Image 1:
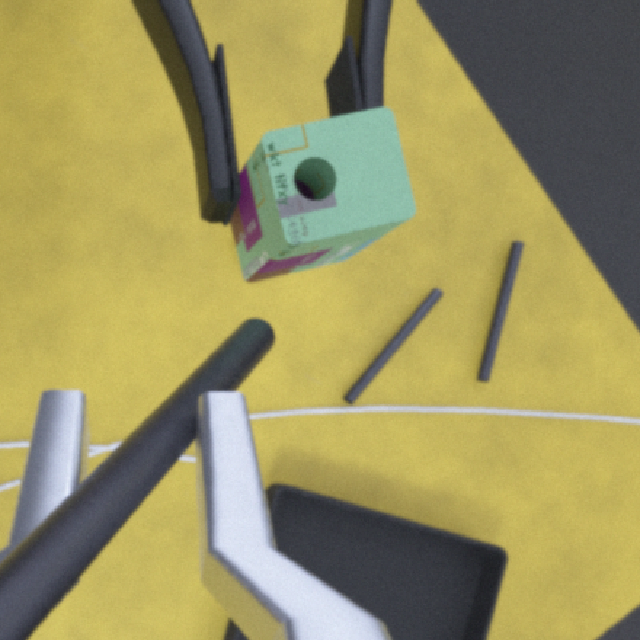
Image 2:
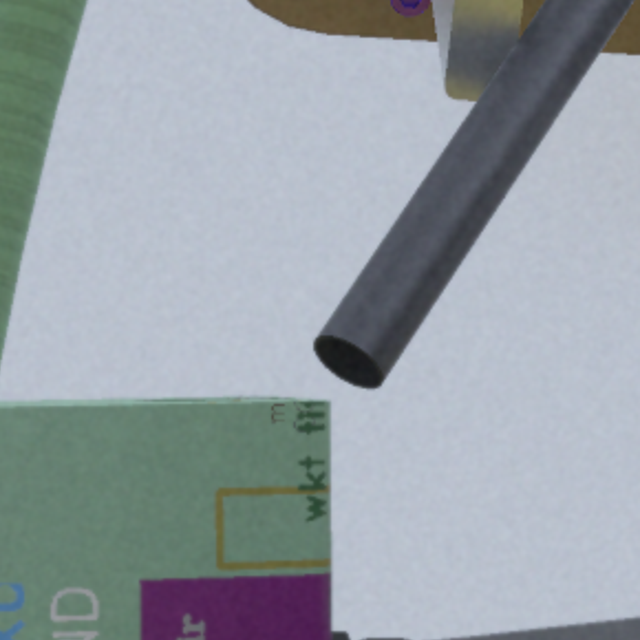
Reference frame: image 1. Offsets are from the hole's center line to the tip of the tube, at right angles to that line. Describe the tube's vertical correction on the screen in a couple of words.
Move it up
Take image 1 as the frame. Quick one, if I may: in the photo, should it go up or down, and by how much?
Up, 30 mm
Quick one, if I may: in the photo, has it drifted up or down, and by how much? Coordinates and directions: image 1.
Down, 30 mm
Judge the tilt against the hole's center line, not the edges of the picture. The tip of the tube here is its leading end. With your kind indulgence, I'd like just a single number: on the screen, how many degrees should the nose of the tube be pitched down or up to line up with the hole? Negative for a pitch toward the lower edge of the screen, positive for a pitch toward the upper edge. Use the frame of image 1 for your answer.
-26.5°
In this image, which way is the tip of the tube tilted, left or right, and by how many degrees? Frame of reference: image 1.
Right, 30.5 degrees
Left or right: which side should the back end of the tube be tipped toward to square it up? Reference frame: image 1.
Right
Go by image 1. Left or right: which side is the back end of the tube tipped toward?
Left
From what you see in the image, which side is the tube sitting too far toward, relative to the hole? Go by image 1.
The left
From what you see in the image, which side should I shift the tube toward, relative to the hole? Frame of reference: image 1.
The right
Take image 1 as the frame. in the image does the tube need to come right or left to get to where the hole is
right
